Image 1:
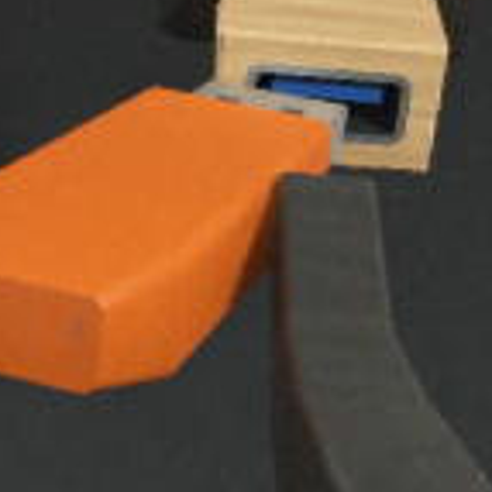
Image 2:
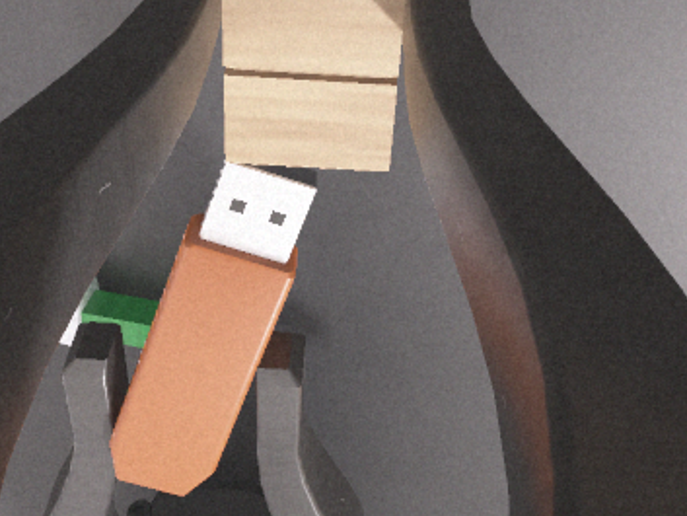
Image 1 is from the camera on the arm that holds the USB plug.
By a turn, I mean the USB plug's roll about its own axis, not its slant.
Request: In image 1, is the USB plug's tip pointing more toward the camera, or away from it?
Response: Away
